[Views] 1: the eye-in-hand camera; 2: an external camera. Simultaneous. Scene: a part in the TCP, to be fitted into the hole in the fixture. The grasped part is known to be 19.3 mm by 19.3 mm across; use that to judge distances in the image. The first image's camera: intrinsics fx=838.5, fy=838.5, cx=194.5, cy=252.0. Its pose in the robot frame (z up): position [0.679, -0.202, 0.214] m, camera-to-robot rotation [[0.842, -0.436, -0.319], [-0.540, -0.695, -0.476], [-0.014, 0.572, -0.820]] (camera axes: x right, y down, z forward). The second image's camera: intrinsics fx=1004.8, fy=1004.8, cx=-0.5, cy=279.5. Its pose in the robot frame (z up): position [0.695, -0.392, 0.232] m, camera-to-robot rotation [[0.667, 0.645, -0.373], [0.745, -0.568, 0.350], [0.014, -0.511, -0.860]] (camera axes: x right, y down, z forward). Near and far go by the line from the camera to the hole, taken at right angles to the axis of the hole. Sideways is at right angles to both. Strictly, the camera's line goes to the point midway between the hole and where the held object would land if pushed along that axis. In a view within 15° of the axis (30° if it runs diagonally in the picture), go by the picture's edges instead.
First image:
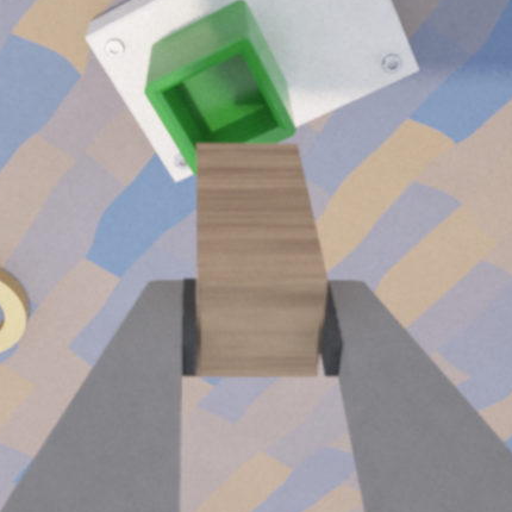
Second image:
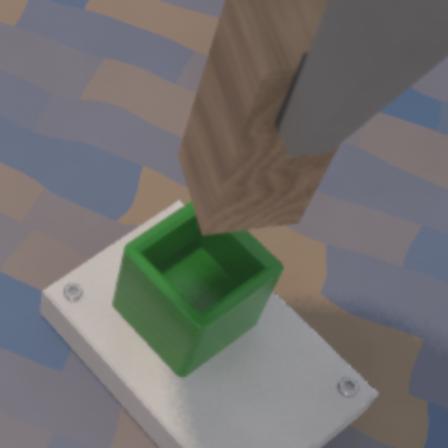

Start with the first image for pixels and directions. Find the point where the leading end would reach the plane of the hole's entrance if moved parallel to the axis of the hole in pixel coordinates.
(240, 115)
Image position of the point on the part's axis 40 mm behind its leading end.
(257, 310)
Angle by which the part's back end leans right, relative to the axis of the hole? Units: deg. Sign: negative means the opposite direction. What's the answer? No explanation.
1
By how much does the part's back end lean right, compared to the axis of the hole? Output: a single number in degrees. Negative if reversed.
1
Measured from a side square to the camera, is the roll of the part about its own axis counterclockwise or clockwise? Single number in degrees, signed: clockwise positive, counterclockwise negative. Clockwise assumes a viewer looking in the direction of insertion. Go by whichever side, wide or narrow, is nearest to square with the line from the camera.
7
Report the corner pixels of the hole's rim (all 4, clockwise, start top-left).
(160, 94), (241, 54), (280, 128), (202, 164)
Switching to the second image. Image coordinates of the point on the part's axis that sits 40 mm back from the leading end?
(293, 49)
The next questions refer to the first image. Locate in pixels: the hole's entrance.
(220, 111)
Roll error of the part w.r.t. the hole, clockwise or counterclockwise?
clockwise
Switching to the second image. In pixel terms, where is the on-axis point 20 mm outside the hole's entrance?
(221, 206)
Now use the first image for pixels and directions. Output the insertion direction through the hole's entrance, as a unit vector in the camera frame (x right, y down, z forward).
[0.01, -0.57, 0.82]
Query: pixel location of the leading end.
(245, 186)
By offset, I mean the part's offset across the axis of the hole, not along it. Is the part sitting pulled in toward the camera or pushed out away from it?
Pushed out away from the camera, 1 mm.
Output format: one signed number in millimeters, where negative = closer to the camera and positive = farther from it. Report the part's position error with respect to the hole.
1
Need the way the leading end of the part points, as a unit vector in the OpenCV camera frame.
[0.00, -0.56, 0.83]
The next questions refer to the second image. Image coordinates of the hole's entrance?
(203, 257)
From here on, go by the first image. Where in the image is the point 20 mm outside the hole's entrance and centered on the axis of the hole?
(221, 153)
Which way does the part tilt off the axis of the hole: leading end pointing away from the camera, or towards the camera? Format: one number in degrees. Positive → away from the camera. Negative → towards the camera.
1
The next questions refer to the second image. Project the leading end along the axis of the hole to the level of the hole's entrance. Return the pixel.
(205, 274)
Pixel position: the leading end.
(236, 190)
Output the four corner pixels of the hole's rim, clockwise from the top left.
(140, 249), (205, 205), (267, 264), (201, 311)
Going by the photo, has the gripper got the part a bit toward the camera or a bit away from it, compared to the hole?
A bit toward the camera, 4 mm.
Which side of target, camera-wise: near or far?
Near.
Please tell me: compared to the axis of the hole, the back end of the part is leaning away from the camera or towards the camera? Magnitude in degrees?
0°
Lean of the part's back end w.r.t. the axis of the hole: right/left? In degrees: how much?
right, 1°
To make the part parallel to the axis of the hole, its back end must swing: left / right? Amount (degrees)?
left, 1°
